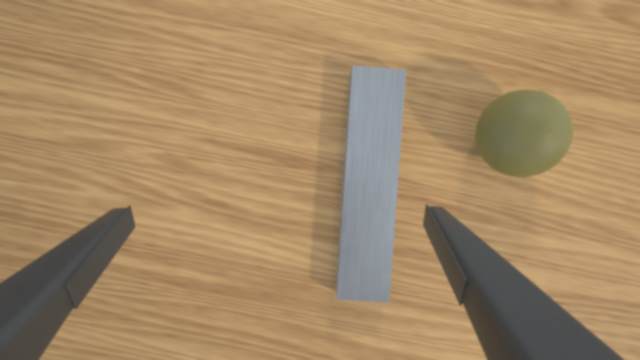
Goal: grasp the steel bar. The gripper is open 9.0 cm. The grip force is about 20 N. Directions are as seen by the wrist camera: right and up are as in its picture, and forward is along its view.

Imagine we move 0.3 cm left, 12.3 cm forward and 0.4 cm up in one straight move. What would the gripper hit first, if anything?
Nothing
